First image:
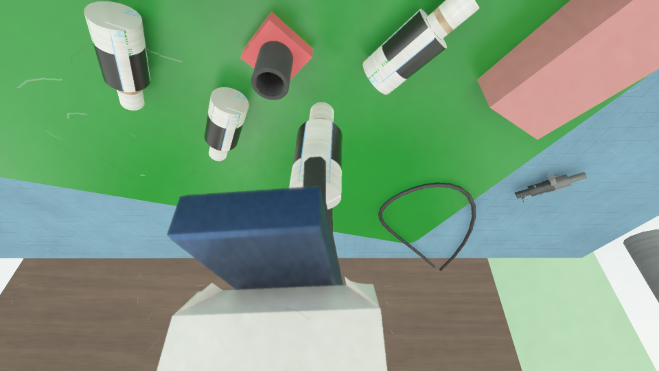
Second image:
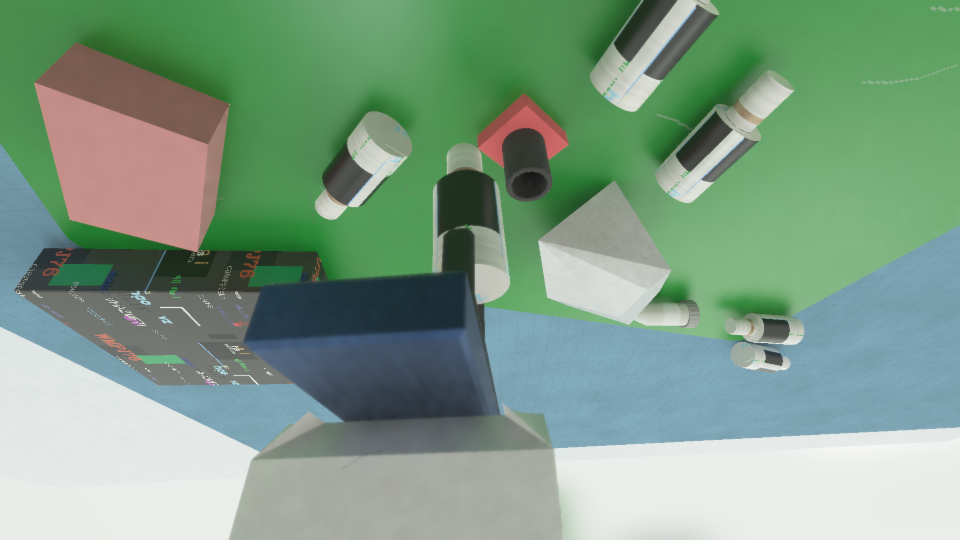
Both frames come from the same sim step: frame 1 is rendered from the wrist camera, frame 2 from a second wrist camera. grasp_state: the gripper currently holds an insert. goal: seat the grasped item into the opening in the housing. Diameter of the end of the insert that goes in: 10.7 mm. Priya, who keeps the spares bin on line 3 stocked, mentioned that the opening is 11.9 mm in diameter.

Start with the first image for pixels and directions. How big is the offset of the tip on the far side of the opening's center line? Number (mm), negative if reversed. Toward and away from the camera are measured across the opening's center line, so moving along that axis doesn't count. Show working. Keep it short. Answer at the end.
The first image: tip at (322, 111), opening at (270, 85)
The second image: tip at (463, 156), opening at (529, 185)
Let g be the gap along the axis, d the offset away from the first image's camera, and s the offset to the right in the first image
s ≈ 23.7 mm
In the first image it looks 4.4 mm out along the axis: 0.61 g + 0.79 d - 0.12 s = 4.4
In the second image it looks -12.3 mm out along the axis: 0.69 g - 0.66 d - 0.28 s = -12.3
Solving: g = 0.3 mm, d = 8.9 mm
Final answer: 8.9
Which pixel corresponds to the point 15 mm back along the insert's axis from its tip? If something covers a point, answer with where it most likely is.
(320, 134)
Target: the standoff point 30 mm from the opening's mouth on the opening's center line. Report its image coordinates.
(258, 136)
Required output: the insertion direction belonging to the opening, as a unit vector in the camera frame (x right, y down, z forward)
[0.01, -0.82, 0.57]
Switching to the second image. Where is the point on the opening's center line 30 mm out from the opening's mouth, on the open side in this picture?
(540, 256)
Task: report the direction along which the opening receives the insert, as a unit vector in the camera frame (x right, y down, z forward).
[-0.04, -0.82, 0.58]
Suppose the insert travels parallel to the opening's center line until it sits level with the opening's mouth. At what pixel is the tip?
(463, 155)
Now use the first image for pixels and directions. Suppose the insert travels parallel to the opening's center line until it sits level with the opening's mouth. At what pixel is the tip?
(322, 110)
